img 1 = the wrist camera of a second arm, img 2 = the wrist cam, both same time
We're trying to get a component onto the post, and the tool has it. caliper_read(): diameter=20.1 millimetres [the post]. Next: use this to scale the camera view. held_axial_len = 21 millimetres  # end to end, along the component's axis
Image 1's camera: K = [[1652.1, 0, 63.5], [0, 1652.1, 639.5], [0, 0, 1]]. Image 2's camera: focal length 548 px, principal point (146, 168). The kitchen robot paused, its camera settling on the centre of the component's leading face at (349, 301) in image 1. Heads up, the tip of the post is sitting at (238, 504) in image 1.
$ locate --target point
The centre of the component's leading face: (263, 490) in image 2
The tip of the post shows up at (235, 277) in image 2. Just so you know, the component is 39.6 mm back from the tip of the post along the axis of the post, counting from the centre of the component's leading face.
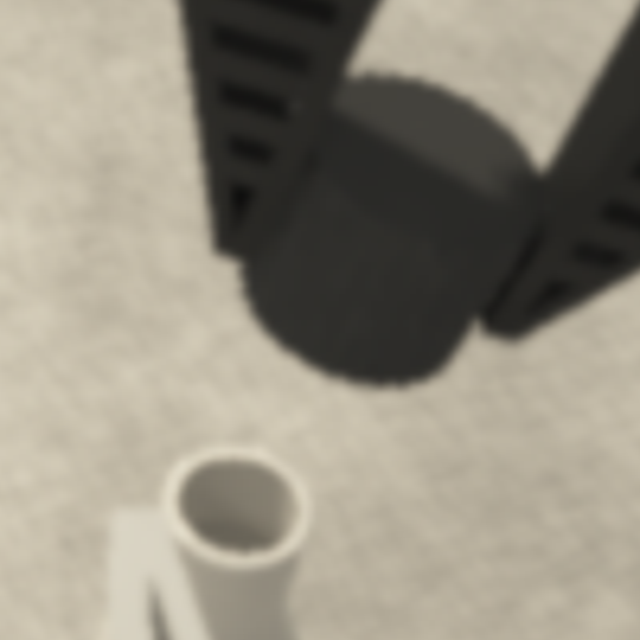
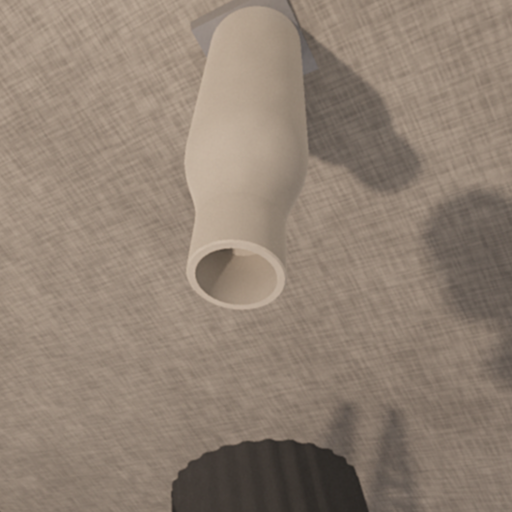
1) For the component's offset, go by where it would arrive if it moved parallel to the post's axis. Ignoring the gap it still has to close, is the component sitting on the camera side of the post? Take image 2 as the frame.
No
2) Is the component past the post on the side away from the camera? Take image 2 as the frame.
Yes
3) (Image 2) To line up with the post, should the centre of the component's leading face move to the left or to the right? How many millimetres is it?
left, 6.5 mm
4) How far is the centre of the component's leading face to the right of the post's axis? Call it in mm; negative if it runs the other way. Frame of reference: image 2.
6.5
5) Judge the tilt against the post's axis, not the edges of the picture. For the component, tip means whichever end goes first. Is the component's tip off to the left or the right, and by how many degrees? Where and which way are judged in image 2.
The left, 10°
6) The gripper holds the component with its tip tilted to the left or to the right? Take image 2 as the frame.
The tip is tilted to the left.
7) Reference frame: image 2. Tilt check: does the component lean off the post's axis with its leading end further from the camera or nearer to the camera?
further
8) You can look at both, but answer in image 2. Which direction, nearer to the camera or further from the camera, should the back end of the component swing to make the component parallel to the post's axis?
further
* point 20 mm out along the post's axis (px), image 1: (263, 405)
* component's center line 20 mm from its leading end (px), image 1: (424, 162)
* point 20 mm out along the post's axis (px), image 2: (228, 363)
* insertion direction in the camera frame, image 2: [0.19, -0.59, 0.79]
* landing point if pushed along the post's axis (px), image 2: (268, 282)
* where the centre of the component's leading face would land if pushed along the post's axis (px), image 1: (287, 513)
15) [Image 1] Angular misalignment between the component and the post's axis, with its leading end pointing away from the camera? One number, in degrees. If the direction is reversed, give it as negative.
-5
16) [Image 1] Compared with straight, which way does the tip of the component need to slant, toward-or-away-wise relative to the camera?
Away from the camera
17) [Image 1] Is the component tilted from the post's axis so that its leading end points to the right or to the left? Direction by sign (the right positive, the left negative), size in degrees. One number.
-10
